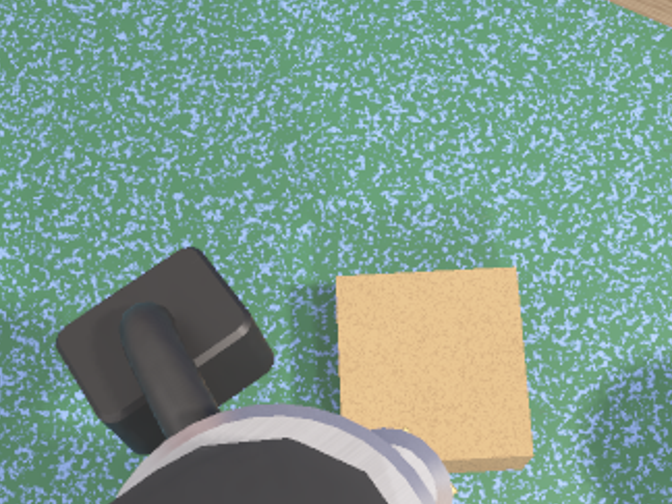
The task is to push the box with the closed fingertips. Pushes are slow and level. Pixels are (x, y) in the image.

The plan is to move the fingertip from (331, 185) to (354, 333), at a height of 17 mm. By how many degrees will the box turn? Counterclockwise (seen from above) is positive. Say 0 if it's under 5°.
25
